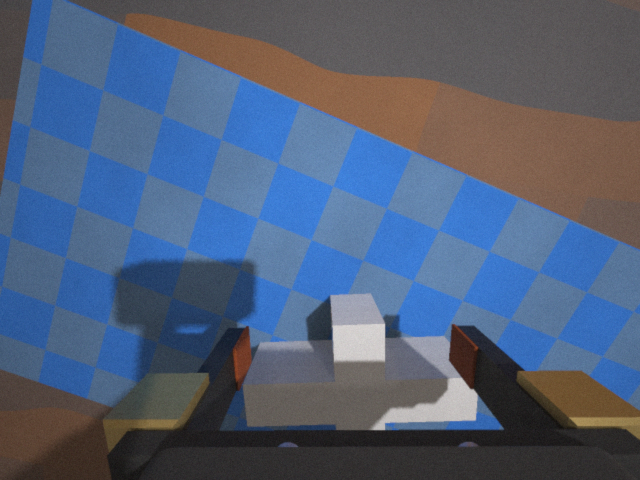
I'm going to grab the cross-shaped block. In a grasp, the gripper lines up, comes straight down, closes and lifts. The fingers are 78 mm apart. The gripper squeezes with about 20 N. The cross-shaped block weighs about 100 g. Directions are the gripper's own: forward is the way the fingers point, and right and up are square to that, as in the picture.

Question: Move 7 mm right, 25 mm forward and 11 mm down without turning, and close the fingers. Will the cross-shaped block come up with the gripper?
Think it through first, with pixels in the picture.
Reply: Open fingertips: [280, 333] and [437, 332]
Their height above the table: 16 mm
Way in: clear.
The fingers overlap it by 16 mm from their tips.
Width at the pads: 21 mm
Once gripped, the pads press on it head-on.
Weight: about 100 g
Center of mass: [355, 376], 25 mm horizontally from the middle of where it's gripped
The pads can hold that.
Answer: Yes
